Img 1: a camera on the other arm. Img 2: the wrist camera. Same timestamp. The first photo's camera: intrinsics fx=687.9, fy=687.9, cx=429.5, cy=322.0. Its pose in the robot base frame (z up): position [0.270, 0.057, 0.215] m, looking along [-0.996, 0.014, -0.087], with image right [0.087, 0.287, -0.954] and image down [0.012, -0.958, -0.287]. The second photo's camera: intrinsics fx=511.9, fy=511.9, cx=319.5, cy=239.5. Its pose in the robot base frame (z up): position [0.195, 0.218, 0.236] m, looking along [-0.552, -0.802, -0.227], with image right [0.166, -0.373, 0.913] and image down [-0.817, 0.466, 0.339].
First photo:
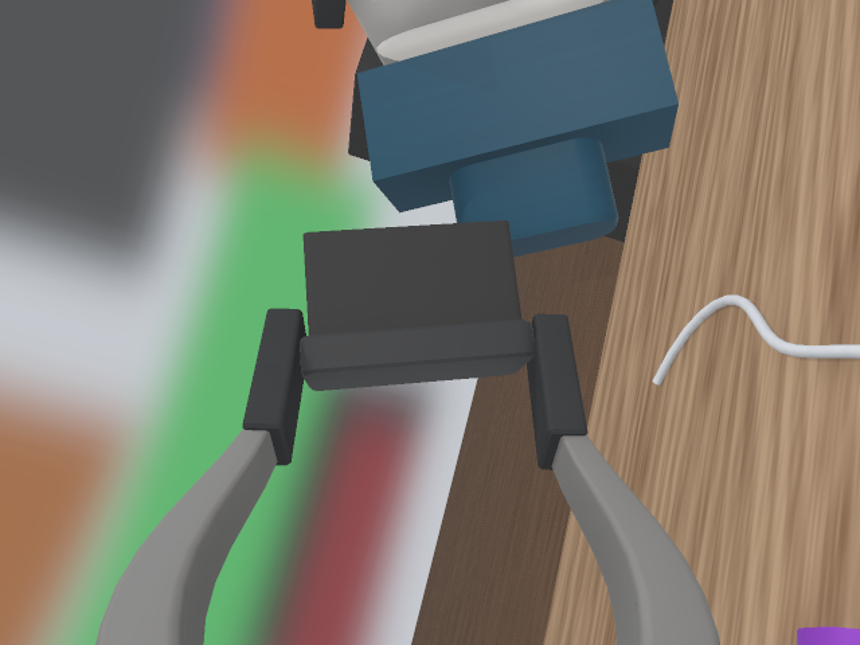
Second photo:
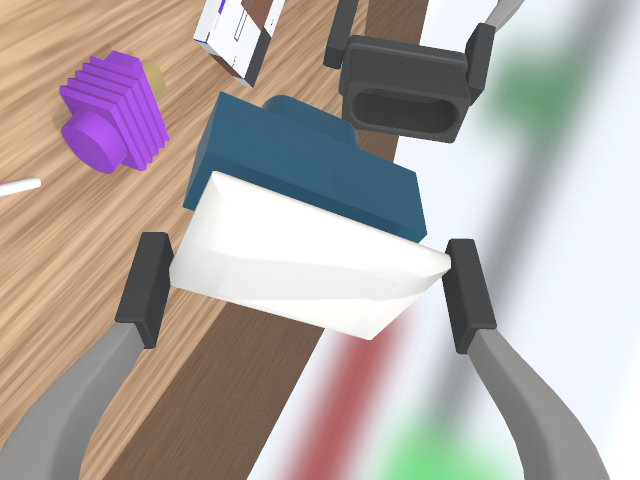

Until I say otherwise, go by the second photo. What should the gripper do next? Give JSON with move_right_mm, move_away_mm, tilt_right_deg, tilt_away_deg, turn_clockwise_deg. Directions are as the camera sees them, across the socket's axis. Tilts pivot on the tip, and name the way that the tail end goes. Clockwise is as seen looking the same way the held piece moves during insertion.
{"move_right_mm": 27.6, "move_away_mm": -2.8, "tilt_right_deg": -3, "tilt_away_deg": 0, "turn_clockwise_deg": -19}
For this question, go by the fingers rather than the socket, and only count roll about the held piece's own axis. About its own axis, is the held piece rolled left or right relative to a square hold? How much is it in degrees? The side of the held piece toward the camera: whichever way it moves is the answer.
Right, 25 degrees
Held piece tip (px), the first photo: (539, 243)
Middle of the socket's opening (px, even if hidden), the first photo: (405, 243)
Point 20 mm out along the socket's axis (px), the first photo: (396, 142)
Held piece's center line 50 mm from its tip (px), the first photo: (495, 20)
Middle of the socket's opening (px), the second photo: (404, 113)
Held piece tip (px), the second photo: (310, 123)
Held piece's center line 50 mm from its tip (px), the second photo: (307, 249)
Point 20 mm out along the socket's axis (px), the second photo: (407, 157)
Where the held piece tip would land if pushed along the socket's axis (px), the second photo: (310, 120)
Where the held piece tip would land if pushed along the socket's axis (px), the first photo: (540, 248)
